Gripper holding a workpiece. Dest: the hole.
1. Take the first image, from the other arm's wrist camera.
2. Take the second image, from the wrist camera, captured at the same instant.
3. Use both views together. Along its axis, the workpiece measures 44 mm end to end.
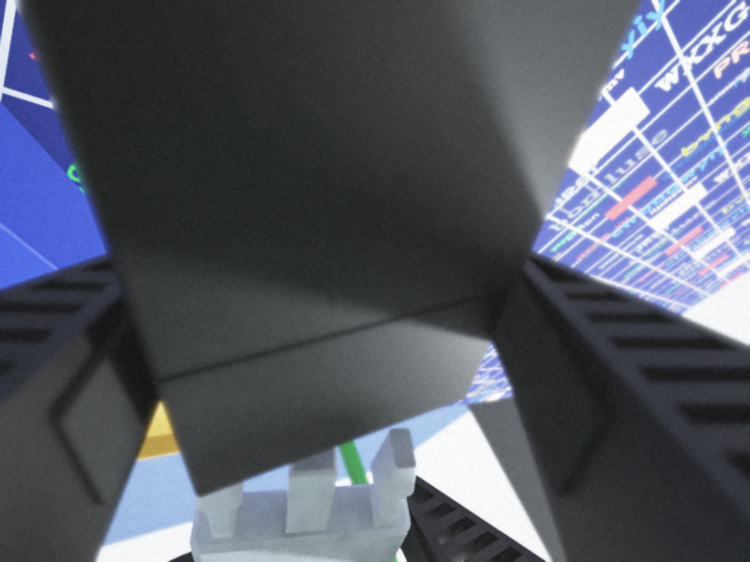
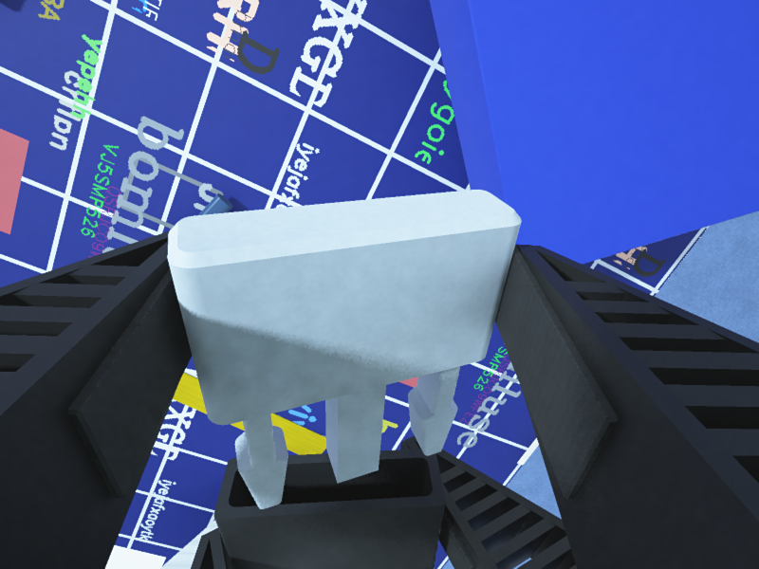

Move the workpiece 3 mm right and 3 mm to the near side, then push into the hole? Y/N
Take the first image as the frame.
No. That move goes the wrong way. Tilt the workpiece's rear end 2 deg right, pivoting on its leading end. Roll it 17 deg clockwise, as seen from its rear end. Move the workpiece 3 mm right and 3 mm to the far side. Then push it straight in.
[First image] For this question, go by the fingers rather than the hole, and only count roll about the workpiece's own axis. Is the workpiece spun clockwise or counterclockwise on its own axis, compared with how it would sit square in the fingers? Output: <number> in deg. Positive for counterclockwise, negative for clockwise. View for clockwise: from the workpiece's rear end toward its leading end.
20
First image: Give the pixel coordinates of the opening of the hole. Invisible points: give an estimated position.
[335, 407]
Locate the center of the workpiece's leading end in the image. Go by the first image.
[313, 451]
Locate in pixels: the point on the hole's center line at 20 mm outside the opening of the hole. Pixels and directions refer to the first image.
[329, 472]
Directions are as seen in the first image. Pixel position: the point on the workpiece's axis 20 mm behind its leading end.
[306, 510]
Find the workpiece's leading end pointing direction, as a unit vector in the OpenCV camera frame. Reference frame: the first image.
[0.16, -0.77, -0.62]
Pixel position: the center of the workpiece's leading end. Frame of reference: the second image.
[351, 460]
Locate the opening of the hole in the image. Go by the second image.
[332, 480]
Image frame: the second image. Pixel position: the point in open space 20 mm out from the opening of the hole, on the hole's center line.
[326, 403]
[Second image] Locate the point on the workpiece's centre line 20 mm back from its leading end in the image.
[354, 373]
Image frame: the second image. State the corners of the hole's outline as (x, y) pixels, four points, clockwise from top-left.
[236, 466], [427, 457], [433, 495], [226, 507]
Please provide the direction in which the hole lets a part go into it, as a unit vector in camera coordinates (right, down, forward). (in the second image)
[-0.02, 0.84, 0.55]
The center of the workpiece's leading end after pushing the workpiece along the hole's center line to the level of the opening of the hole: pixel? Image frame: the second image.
[352, 487]
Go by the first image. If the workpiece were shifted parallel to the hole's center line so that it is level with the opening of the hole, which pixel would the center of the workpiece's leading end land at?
[315, 423]
